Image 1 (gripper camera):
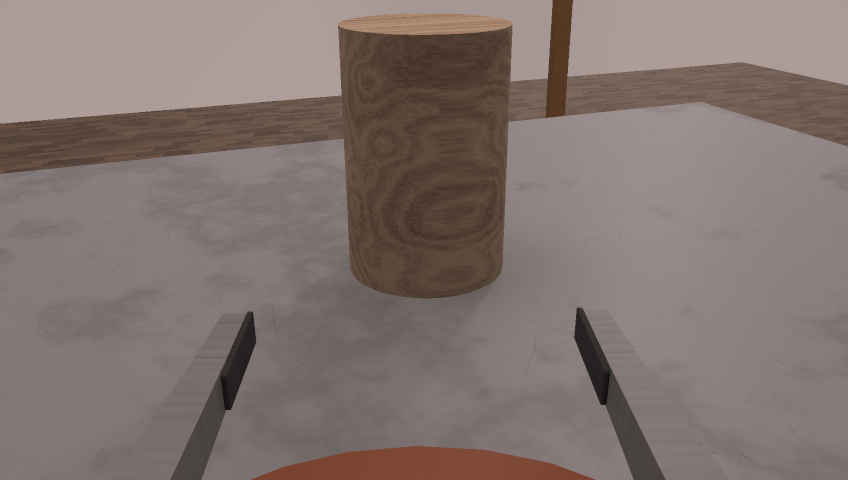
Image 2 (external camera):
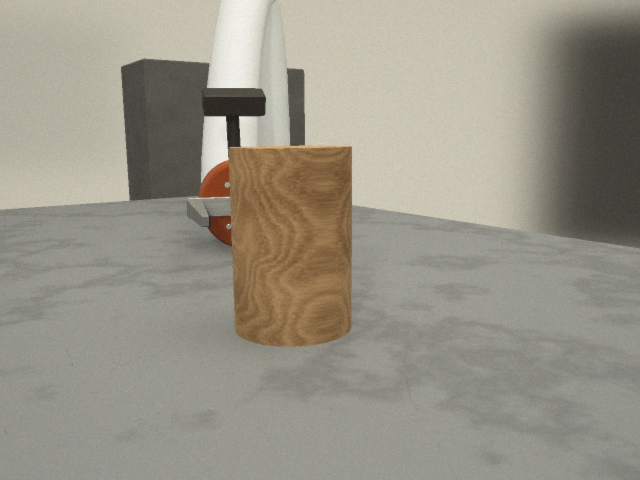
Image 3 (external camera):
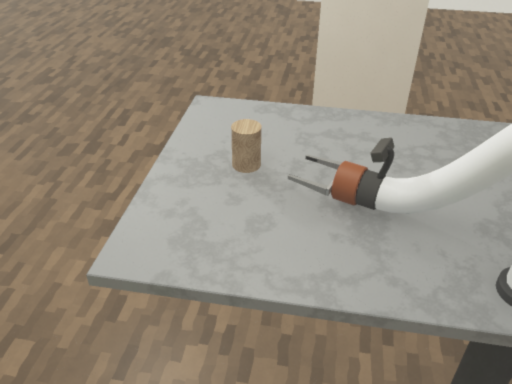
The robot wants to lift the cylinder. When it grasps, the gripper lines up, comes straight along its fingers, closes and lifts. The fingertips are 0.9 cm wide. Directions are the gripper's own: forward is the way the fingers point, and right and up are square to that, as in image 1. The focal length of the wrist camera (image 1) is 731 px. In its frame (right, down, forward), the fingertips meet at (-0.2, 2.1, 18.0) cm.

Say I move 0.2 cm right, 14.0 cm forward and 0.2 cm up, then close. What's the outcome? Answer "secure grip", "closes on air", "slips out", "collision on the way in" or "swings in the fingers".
secure grip
